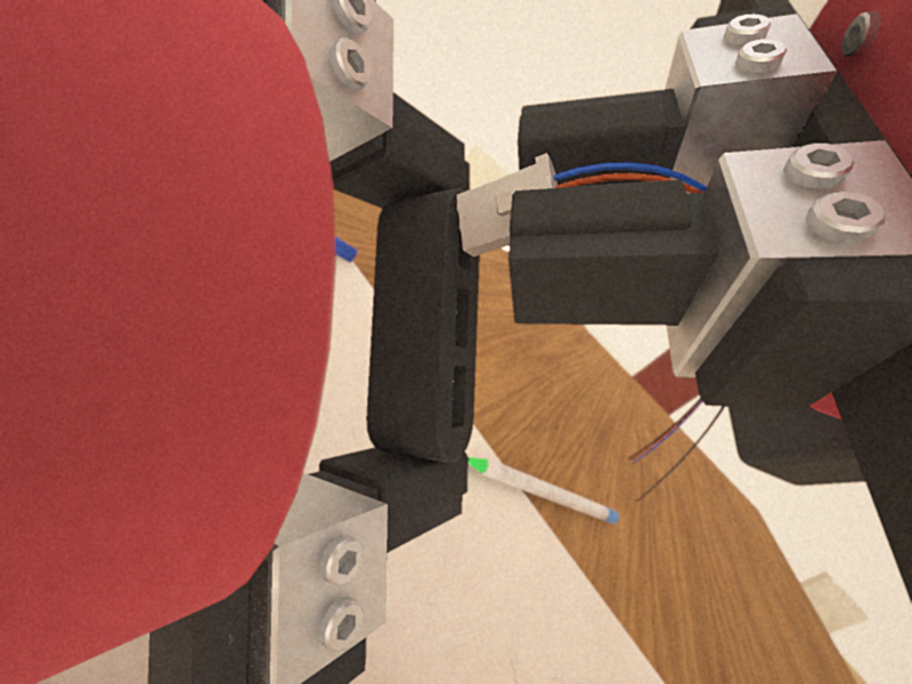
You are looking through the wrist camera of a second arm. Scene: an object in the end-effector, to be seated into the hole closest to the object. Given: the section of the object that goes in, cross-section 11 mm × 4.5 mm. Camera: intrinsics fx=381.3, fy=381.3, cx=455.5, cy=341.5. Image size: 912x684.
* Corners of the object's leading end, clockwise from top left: [455, 194], [466, 204], [472, 257], [462, 250]
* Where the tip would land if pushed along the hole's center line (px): [459, 227]
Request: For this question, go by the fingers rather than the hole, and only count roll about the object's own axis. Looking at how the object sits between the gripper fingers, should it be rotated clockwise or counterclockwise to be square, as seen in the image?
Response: Clockwise
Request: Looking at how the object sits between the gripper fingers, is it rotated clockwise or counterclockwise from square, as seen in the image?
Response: Counterclockwise
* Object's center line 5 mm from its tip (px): [488, 218]
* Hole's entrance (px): [465, 239]
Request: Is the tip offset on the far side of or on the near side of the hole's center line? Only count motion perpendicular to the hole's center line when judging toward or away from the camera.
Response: Near side
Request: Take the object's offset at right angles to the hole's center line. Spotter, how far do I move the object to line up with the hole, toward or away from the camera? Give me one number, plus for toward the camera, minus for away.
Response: -2.0 mm
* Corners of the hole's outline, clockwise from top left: [460, 205], [472, 215], [469, 272], [458, 265]
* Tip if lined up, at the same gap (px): [470, 238]
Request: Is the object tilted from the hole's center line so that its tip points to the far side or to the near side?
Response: Near side
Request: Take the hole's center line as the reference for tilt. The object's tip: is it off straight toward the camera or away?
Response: Toward, by 3°.
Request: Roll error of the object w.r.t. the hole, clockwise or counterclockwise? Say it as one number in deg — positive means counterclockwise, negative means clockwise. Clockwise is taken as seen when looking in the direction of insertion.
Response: 1
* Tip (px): [464, 226]
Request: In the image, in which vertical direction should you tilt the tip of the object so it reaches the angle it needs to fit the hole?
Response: Up
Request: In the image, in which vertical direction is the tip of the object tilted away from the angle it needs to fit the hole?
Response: Down
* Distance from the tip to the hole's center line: 3.1 mm
